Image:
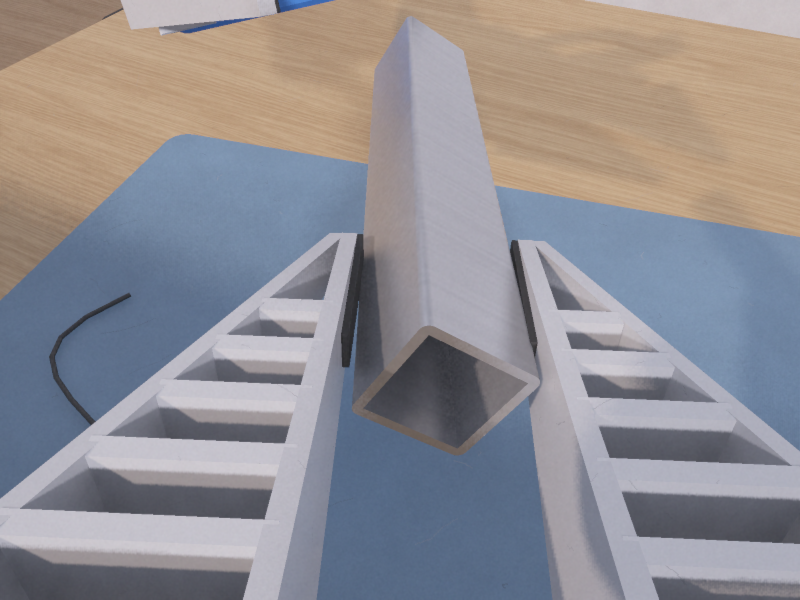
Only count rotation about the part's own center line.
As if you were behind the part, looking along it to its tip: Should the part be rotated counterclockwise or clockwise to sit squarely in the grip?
Counterclockwise
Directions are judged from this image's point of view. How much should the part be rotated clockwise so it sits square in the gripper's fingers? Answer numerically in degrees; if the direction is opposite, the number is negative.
-31
